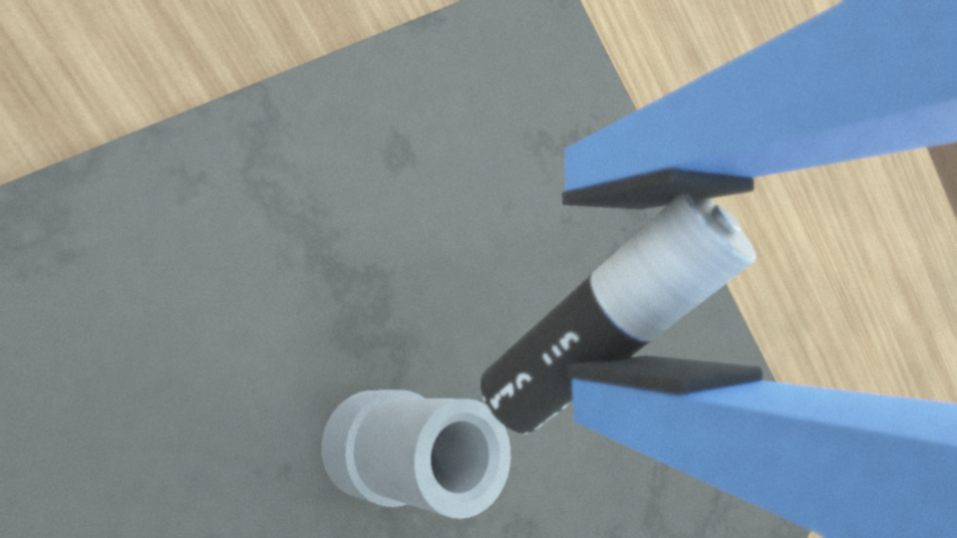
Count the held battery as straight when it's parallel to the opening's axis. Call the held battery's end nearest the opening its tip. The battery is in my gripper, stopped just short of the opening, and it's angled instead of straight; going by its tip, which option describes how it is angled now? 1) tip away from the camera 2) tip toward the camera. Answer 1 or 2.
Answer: 2
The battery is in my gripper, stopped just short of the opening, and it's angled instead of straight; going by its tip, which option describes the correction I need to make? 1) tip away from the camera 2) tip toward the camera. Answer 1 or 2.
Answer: 1
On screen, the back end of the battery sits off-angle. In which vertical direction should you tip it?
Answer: Down
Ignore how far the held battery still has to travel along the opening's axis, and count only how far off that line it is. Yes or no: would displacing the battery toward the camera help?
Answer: No
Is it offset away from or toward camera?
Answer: Toward
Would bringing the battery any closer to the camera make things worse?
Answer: Yes
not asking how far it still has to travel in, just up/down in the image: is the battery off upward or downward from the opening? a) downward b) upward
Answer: b
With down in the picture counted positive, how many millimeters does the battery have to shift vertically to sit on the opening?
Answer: 11.7 mm
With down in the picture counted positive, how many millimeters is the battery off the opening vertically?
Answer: -11.7 mm
